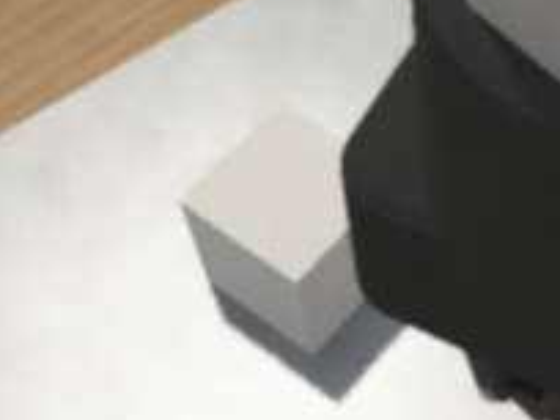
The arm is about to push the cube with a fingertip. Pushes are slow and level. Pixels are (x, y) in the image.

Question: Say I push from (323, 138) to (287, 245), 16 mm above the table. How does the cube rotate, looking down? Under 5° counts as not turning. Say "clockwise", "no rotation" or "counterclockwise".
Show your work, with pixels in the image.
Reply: In the image, it goes mostly down.
The center of mass is at (297, 229). Projected to the push's height, it's at (301, 245).
The push's line passes left of the center of mass.
Pushing down, left of the center of mass, turns it counterclockwise.
Answer: counterclockwise
